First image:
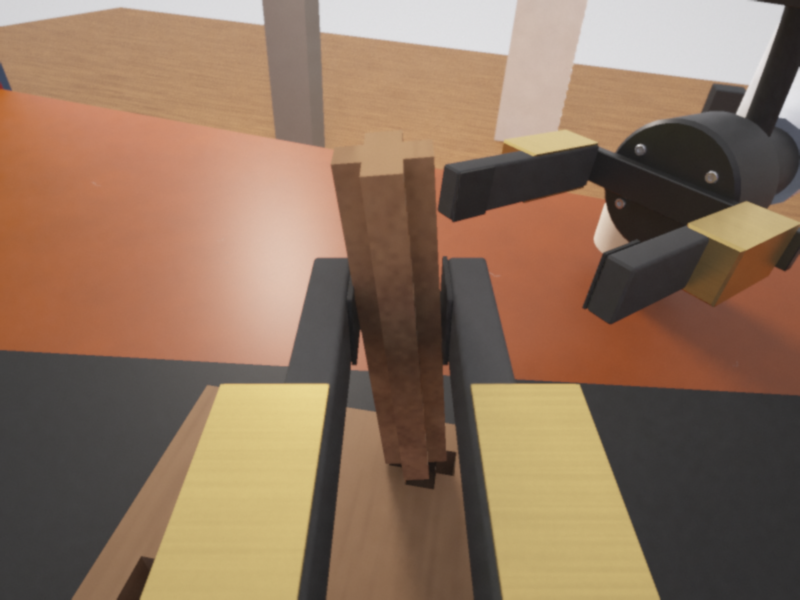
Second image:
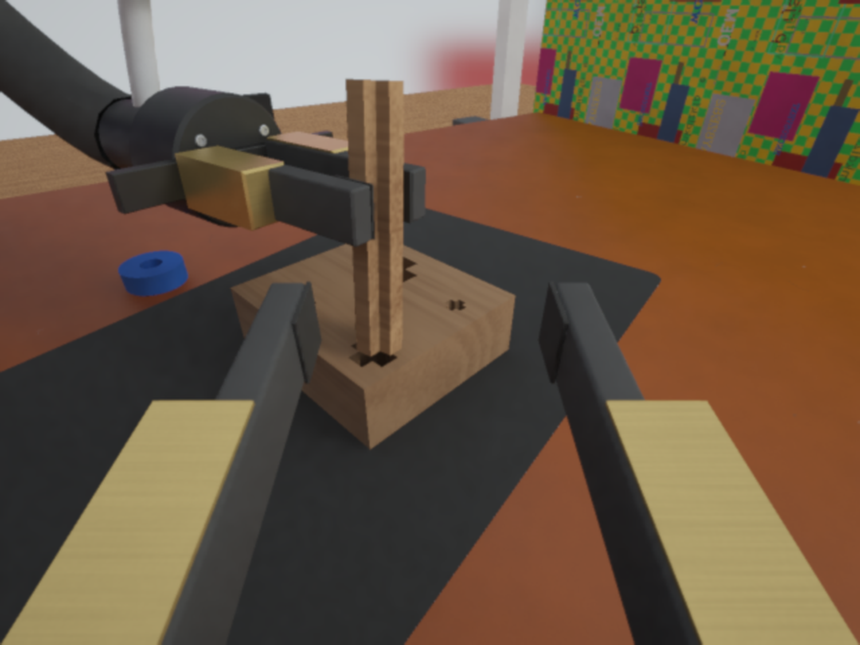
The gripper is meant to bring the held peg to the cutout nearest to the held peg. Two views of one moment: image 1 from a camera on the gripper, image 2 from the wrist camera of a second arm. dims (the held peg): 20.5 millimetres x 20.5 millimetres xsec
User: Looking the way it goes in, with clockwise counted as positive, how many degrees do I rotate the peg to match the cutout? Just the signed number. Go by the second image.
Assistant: +9

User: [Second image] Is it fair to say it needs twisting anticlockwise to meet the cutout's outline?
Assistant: No

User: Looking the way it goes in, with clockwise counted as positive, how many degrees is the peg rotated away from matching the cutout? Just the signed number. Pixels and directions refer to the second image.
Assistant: -9

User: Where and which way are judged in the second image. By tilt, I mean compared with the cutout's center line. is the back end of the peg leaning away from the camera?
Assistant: yes

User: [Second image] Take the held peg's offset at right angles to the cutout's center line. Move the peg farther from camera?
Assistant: No

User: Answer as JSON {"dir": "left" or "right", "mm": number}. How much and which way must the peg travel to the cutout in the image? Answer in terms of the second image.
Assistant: {"dir": "left", "mm": 2.5}

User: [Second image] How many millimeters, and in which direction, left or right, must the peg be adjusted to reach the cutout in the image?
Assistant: 2.5 mm, left

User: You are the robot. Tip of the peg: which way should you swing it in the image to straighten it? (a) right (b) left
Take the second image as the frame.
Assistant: a

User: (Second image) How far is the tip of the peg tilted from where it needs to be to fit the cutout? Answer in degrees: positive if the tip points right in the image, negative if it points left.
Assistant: -3°
